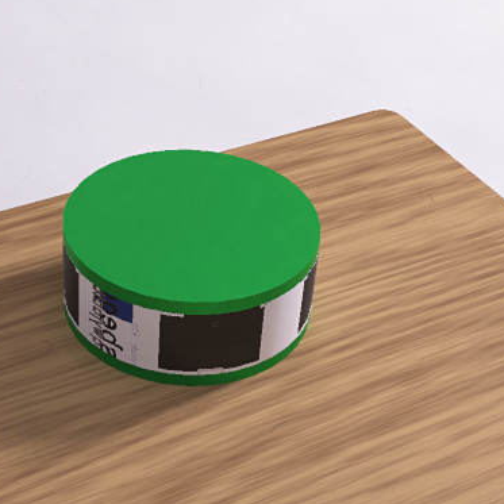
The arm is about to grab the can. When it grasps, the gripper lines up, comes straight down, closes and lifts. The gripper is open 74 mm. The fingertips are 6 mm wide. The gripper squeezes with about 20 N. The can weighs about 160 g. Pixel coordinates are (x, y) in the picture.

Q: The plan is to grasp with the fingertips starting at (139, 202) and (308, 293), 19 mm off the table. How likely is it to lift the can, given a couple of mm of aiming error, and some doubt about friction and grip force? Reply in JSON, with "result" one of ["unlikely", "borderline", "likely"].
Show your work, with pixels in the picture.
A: Way in: a finger hits the can at (134, 169).
Answer: {"result": "unlikely"}
